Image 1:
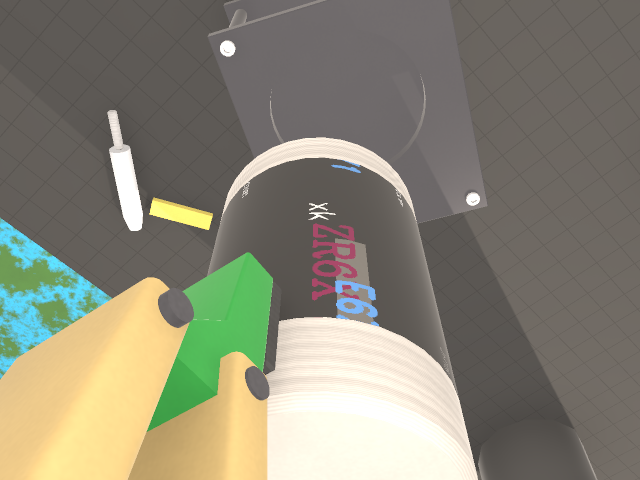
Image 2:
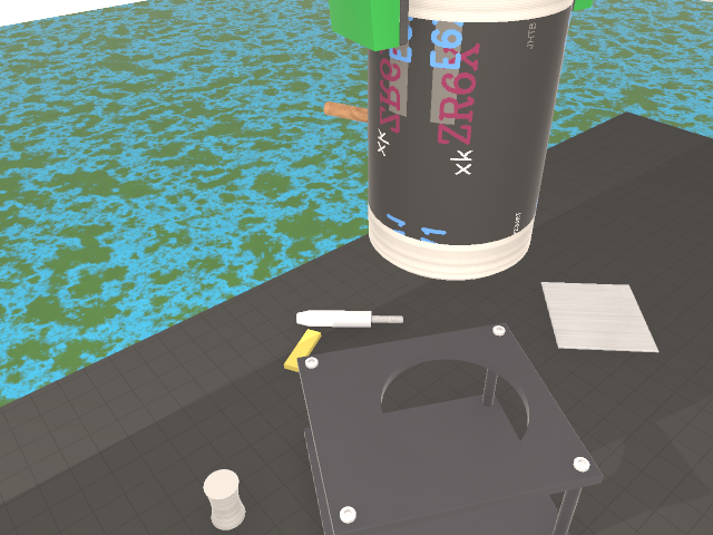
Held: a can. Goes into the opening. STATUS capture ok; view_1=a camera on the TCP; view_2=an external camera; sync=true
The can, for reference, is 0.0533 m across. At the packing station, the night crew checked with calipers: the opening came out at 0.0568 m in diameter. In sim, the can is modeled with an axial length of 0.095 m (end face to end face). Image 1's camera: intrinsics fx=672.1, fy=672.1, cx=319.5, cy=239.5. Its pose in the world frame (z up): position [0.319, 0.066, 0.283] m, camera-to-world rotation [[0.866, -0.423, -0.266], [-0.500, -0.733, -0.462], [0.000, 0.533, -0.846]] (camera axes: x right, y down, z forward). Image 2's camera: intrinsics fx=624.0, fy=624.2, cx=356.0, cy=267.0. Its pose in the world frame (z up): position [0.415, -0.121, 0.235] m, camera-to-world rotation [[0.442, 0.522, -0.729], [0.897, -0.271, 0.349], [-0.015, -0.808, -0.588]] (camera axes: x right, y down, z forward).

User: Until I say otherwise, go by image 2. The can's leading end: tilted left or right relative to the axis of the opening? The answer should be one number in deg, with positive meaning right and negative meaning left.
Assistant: 0

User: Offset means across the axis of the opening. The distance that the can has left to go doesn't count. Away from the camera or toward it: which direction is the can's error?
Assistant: Away from the camera.

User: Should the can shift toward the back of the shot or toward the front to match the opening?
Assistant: Toward the front

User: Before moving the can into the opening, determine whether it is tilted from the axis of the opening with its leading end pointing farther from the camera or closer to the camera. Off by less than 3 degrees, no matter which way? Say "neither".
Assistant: neither

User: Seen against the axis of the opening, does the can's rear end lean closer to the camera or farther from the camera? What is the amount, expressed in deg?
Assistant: 0 degrees

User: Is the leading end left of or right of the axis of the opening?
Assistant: left

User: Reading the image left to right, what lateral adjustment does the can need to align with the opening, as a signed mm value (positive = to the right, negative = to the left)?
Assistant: +8 mm

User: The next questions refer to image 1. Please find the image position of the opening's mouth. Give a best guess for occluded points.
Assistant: x=347, y=107

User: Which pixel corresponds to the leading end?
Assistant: x=318, y=222

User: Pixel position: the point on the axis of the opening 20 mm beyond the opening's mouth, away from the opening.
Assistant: x=349, y=129

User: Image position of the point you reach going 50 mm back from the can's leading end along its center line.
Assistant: x=318, y=338

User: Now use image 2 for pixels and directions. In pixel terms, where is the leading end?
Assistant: x=447, y=235

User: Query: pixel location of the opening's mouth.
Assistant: x=454, y=403

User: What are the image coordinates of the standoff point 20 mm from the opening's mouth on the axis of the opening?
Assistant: x=458, y=366

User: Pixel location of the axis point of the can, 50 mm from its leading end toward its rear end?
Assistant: x=460, y=90

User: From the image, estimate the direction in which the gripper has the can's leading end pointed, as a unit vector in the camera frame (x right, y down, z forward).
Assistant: [0.02, 0.81, 0.59]

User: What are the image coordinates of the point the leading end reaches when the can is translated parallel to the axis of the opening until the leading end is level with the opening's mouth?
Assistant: x=435, y=382

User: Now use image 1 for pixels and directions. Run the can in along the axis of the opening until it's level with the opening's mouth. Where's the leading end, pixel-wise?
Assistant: x=318, y=125
